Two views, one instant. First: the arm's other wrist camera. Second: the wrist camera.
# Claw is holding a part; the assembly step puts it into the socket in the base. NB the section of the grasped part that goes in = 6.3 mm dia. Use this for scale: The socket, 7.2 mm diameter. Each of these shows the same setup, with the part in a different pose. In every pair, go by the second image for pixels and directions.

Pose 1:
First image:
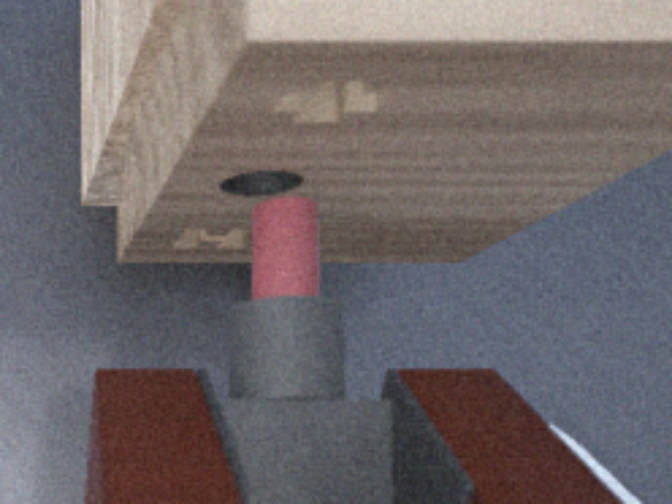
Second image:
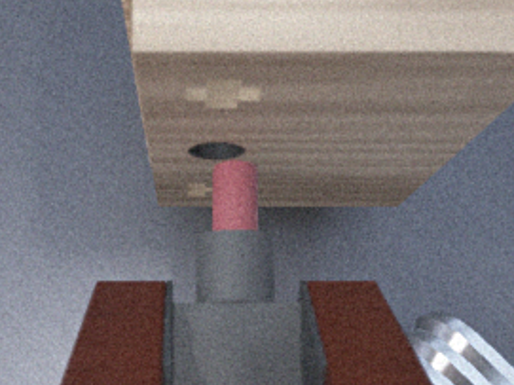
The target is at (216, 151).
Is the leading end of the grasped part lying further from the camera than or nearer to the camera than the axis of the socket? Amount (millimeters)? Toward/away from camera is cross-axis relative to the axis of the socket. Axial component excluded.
further, 1 mm

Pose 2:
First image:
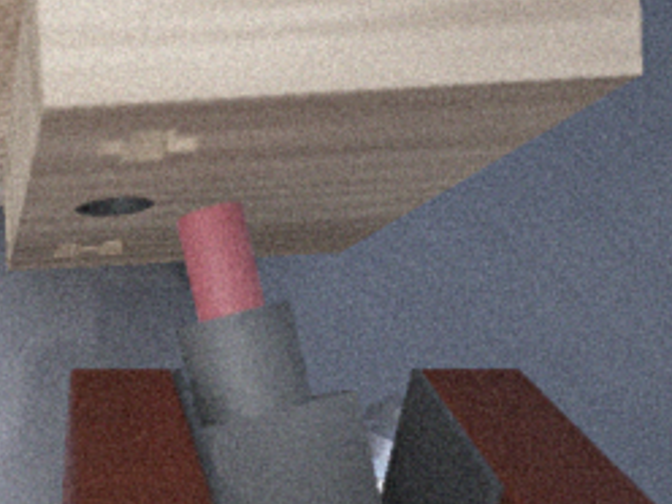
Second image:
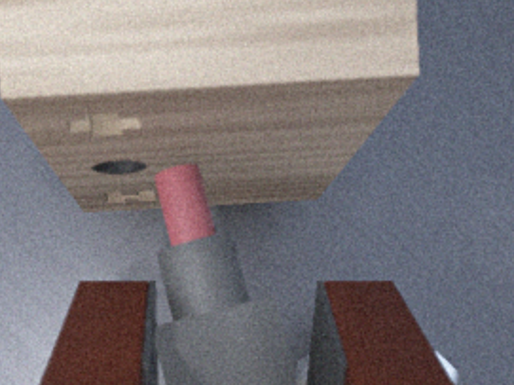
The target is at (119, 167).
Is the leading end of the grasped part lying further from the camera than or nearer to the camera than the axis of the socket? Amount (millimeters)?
nearer, 6 mm

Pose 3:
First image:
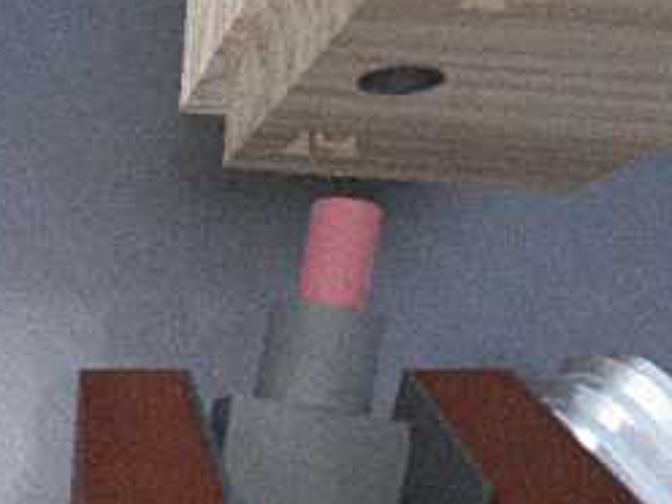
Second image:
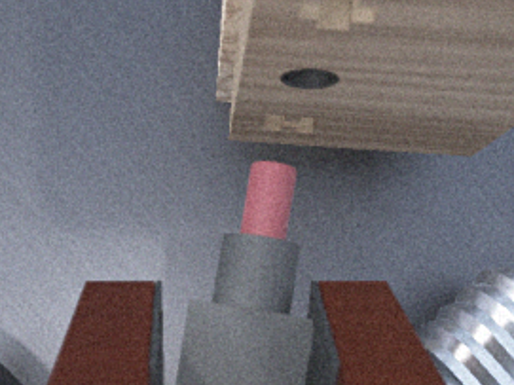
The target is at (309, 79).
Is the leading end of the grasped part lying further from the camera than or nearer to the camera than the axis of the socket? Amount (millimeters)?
0 mm

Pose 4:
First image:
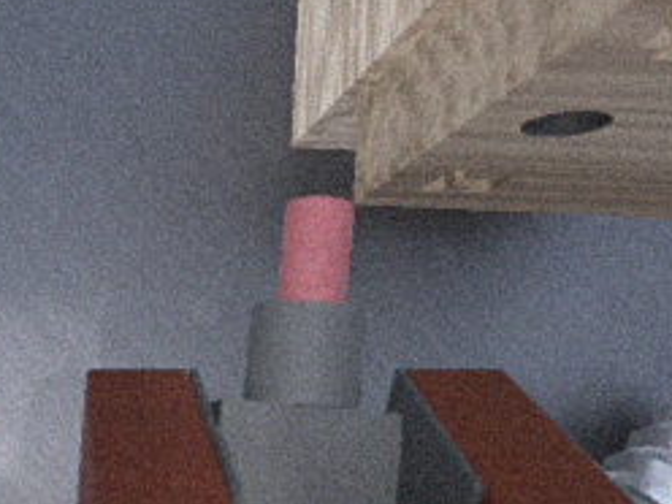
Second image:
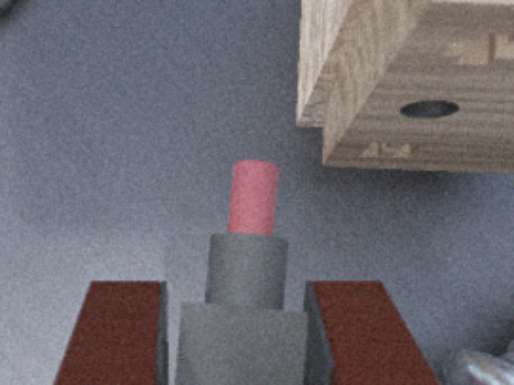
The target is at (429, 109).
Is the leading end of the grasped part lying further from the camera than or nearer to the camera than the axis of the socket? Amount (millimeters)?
nearer, 5 mm
